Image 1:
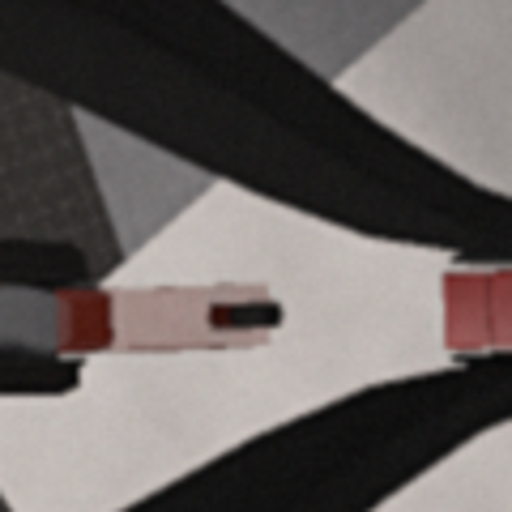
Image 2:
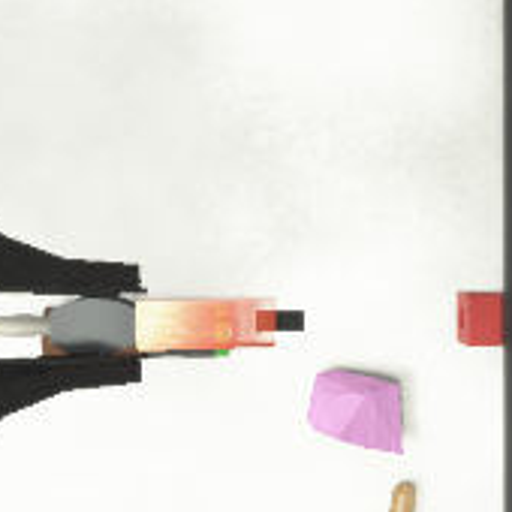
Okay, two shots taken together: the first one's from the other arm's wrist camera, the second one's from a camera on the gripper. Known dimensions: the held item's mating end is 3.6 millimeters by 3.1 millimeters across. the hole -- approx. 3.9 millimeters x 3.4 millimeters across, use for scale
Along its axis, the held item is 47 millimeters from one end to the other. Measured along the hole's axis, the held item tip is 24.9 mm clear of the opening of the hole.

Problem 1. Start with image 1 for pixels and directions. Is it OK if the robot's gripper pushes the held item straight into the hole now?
Yes. It's lined up and straight, so push it straight in.
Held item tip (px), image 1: (273, 314)
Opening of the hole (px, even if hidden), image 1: (468, 309)
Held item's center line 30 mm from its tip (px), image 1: (56, 321)
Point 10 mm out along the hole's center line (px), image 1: (388, 311)
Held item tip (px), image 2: (304, 320)
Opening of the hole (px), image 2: (461, 318)
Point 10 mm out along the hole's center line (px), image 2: (399, 319)
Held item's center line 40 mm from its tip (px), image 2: (35, 325)
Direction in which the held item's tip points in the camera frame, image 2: [0.99, -0.01, 0.13]
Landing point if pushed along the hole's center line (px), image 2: (461, 317)
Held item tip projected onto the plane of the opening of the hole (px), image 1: (469, 309)
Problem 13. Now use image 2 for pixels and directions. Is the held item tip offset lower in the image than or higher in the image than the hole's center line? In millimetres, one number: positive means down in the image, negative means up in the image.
0
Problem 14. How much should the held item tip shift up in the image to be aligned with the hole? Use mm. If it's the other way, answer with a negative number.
0
